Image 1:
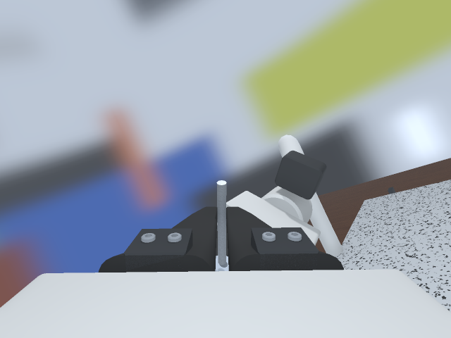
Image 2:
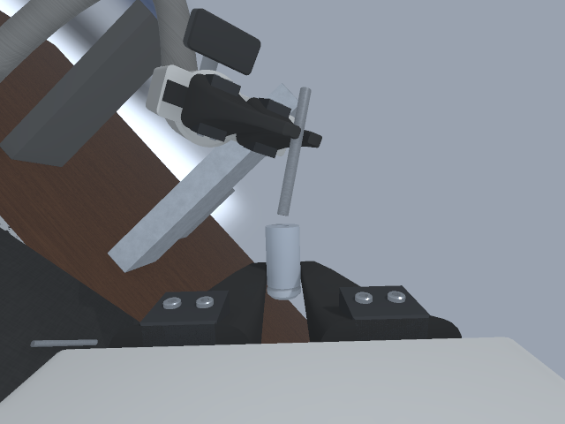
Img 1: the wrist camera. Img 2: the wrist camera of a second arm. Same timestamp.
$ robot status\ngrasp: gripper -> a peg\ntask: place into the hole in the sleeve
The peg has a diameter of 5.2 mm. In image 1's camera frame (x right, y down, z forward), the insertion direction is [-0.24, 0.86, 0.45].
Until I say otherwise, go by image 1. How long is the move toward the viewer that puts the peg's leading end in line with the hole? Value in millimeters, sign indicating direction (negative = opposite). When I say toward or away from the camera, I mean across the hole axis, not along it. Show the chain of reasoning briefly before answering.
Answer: Image 1: tip at [222, 261], hole at [223, 263]
Image 2: tip at [282, 215], hole at [282, 225]
Let g be the gap along the axis, d the offset away from image 1's camera, and s the offset to the right in image 1
s ≈ -1.3 mm
In image 1 it looks 0.9 mm out along the axis: 0.69 g + 0.73 d = 0.9
In image 2 it looks 4.8 mm out along the axis: 0.99 g - 0.12 d - 0.04 s = 4.8
Solving: g = 4.4 mm, d = -3.0 mm
Final answer: -3.0

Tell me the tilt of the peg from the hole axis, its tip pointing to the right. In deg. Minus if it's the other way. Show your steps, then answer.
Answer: Tip at [222, 261]
50 mm back along its center line: [221, 196]
If it were straight, that would be at [242, 199]
The difference has a component of 20.9 px to the left
At about 1.79 px/mm, that's 20.9 / 1.79 = 11.7 mm
Its tail end leans asin(11.7 / 50) = 14° that way, so its tip points to the right
Final answer: +14
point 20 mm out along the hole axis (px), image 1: [230, 241]
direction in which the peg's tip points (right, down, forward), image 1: [0.00, 0.90, 0.44]
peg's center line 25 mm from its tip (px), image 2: [292, 161]
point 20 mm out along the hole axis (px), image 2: [281, 180]
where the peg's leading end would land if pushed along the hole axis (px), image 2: [282, 224]
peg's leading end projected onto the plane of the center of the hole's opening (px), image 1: [220, 266]
